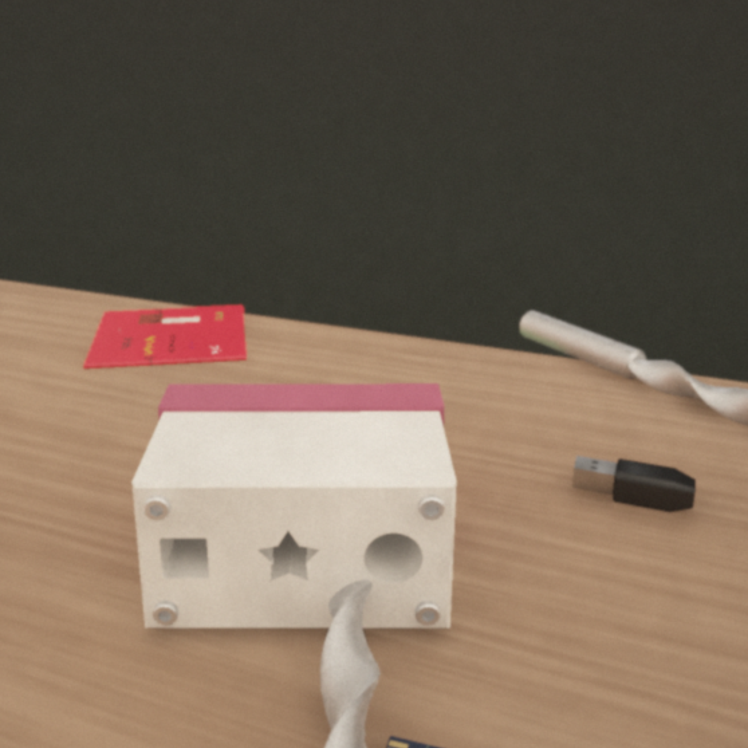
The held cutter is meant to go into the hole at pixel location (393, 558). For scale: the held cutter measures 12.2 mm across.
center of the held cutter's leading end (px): [350, 595]
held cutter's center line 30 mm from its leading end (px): [350, 694]
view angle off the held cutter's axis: 37°

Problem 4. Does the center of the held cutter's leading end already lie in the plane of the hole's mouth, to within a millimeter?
yes
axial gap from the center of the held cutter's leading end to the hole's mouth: 0.2 mm
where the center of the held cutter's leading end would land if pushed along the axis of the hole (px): [350, 594]
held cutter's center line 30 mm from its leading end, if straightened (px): [351, 694]
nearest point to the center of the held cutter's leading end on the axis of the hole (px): [393, 558]

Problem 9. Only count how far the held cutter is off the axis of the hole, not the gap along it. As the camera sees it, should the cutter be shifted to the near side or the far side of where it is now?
the near side

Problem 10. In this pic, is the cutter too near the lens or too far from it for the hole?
Too far
